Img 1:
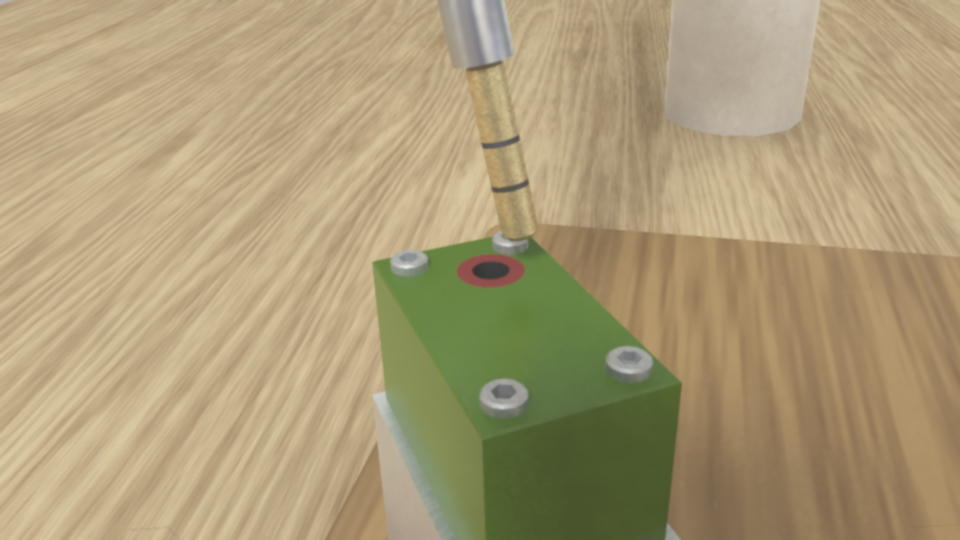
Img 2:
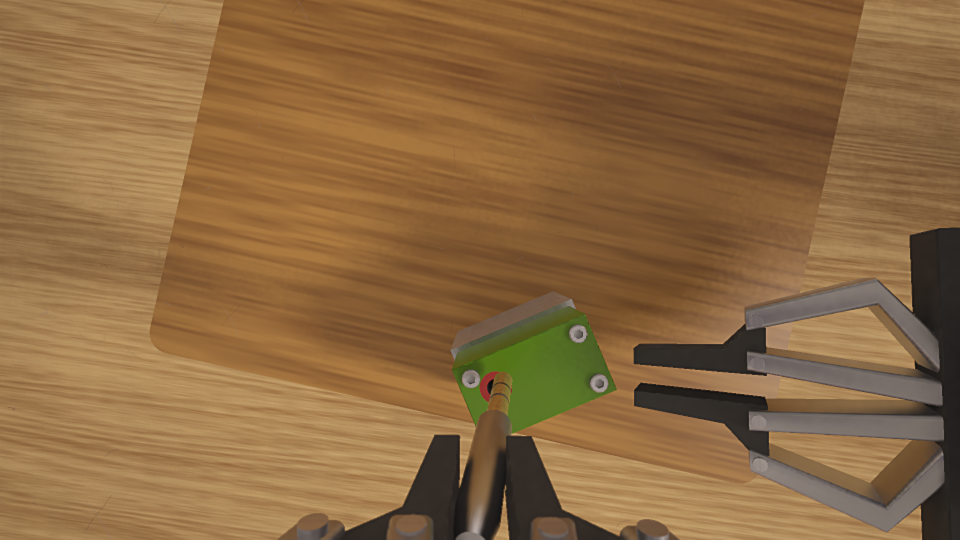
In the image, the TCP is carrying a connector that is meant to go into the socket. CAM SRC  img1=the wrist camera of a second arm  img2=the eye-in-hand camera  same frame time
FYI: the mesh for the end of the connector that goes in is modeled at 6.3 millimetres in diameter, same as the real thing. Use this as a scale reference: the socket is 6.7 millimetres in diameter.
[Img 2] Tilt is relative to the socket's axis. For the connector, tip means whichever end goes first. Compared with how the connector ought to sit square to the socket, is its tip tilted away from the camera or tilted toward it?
Toward it
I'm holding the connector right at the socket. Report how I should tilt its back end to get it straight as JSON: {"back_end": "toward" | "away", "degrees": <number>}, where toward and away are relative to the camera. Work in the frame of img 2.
{"back_end": "toward", "degrees": 10}
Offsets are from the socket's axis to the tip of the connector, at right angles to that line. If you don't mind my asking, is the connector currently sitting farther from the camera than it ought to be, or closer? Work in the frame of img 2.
closer
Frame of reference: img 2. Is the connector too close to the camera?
Yes.
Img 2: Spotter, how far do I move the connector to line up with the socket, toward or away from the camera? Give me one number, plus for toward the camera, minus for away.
-5 mm
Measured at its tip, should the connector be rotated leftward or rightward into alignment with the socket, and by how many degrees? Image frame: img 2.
Leftward, 9°
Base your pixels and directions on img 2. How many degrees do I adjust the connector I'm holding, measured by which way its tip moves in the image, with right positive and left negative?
-9°
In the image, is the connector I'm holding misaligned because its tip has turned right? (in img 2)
Yes
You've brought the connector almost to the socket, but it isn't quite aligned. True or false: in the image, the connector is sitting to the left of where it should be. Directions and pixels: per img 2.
False
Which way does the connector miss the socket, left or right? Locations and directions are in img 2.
right
